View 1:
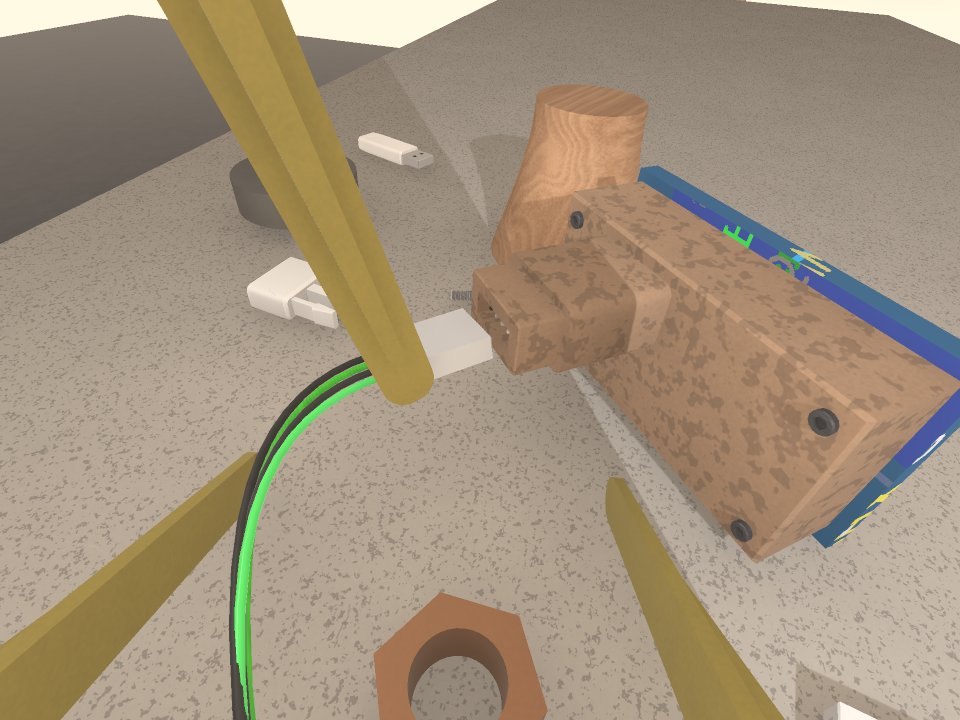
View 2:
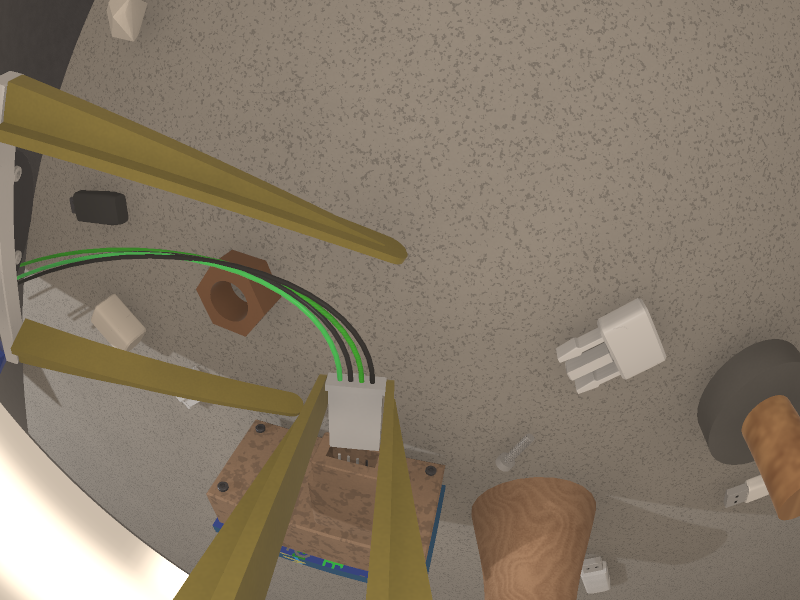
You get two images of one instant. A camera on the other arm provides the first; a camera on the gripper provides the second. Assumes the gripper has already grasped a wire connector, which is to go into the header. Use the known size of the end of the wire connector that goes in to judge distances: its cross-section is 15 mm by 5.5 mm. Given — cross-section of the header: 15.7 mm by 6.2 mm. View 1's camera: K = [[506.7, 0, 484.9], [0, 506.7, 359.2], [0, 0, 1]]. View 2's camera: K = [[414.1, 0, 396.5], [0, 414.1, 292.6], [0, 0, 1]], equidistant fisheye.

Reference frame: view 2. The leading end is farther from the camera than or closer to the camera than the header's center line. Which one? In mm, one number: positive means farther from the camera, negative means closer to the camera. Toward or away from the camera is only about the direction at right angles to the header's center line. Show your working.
View 2: leading end at (355, 443), header at (352, 454)
View 1: leading end at (478, 331), header at (492, 321)
Let g be the gap along the axis, d the offset away from view 2's camera, and s the offset to the right in view 2
s ≈ 0.8 mm
In view 2 it looks 3.5 mm out along the axis: 0.62 g + 0.78 d = 3.5
In view 1 it looks 3.5 mm out along the axis: 0.93 g + 0.15 d + 0.34 s = 3.5
Solving: g = 3.2 mm, d = 2.0 mm
Answer: 2.0
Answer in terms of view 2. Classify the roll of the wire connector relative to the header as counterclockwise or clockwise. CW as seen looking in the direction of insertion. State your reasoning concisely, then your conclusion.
Across its leading end, its midline runs from (331, 441) to (379, 445)
Matched to the header, that would run from (332, 438) to (378, 448)
So it's rolled about 11° counterclockwise
Answer: Counterclockwise
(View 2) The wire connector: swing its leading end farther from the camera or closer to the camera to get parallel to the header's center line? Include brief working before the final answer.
If it were straight, the wire connector would be seen about 40° from end-on
It's seen about 46° from end-on
Its back end leans 46 - 40 = 6° farther from the camera, so its leading end points closer to the camera
Answer: Farther
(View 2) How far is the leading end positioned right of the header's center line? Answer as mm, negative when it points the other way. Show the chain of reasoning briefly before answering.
Leading end at (355, 443), header at (352, 454)
Gap along the axis ≈ 3.2 mm
Pushed straight in, it lands at (355, 449)
Its miss has a component of 2.5 px right
Scale that way ≈ 3.21 px/mm
Offset = 2.5 / 3.21 = 0.8 mm
Answer: 0.8
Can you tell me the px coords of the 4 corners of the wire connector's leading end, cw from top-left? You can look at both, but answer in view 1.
(463, 307), (491, 336), (494, 357), (466, 328)
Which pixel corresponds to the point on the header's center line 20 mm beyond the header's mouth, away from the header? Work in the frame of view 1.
(404, 342)
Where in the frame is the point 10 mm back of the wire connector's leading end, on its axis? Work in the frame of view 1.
(436, 345)
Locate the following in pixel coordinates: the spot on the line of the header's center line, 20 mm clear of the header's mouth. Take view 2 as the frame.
(352, 410)
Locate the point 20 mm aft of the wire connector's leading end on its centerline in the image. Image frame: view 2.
(356, 392)
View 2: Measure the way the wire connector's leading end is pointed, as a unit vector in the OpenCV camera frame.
[-0.07, 0.92, 0.40]
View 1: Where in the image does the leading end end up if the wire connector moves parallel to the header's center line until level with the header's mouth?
(491, 328)
